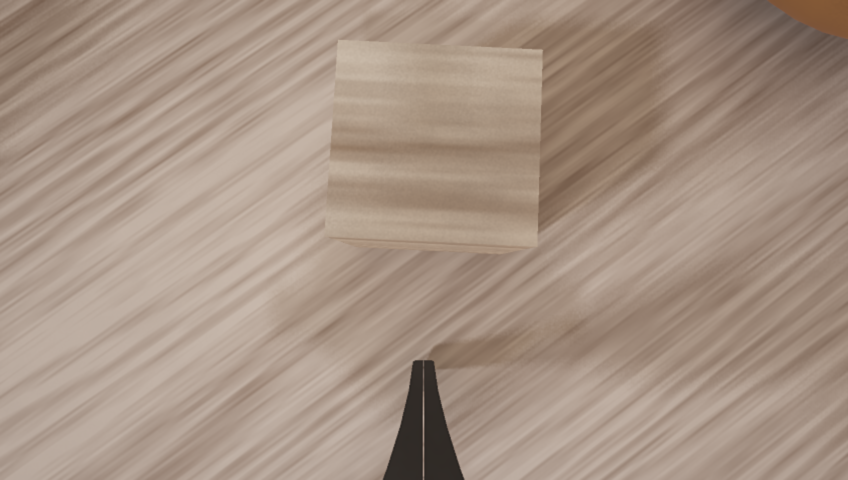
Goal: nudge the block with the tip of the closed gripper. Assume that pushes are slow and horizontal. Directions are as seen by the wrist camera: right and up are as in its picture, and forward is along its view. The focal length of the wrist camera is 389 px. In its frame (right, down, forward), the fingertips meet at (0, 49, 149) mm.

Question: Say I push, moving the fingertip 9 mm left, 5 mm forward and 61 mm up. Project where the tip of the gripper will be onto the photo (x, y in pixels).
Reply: (400, 207)

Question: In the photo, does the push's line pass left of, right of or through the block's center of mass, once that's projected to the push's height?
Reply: Left of it

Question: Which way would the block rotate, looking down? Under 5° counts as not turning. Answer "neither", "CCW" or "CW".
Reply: CW

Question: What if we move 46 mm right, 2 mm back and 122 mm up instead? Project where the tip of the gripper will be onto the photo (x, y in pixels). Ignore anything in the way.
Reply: (546, 44)
